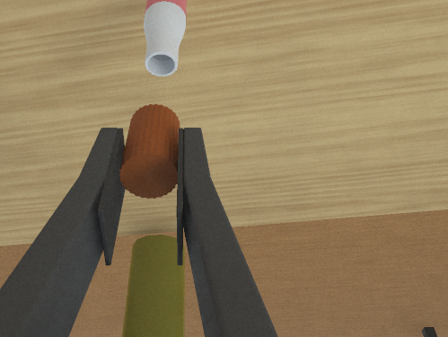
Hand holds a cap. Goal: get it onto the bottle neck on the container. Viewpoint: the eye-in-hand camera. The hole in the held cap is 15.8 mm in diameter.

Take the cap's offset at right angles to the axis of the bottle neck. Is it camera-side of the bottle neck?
No.
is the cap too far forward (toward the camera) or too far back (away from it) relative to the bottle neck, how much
too far back, 3.7 mm
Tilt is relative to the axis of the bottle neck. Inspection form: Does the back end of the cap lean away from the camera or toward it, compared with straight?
The back end leans 14° toward the camera.
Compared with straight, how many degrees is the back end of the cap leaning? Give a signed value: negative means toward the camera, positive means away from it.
-14°
